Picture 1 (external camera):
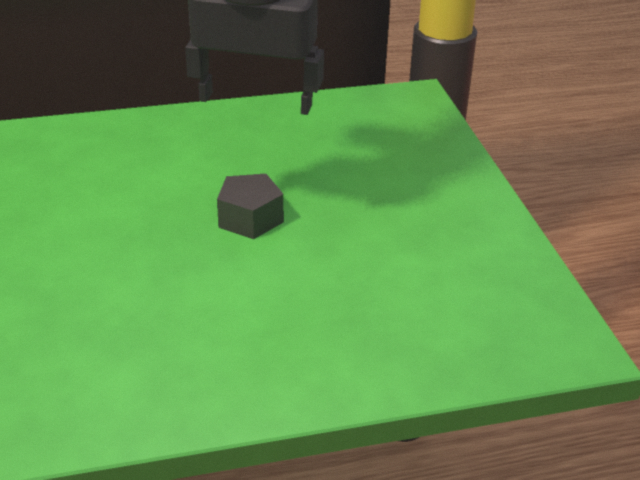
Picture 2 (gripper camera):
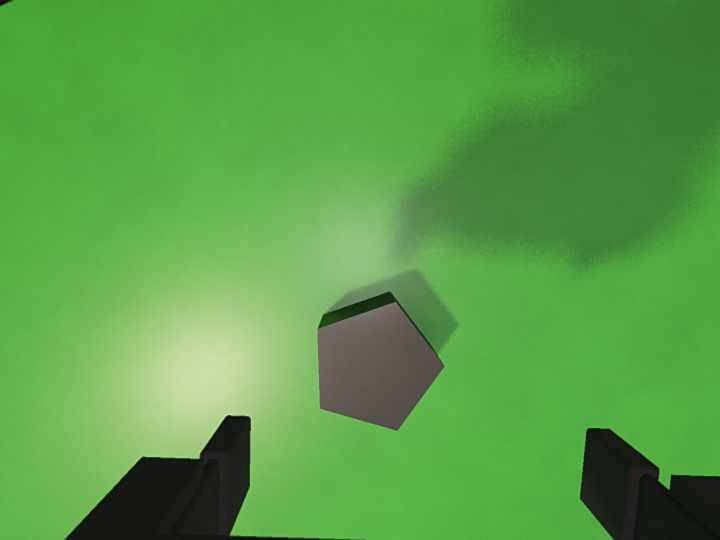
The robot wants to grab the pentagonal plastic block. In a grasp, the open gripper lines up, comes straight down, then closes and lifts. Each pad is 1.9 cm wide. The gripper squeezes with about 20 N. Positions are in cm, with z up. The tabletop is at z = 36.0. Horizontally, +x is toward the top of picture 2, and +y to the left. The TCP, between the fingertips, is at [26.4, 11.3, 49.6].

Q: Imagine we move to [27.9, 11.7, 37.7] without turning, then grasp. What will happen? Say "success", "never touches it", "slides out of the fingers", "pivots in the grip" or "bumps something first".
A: success
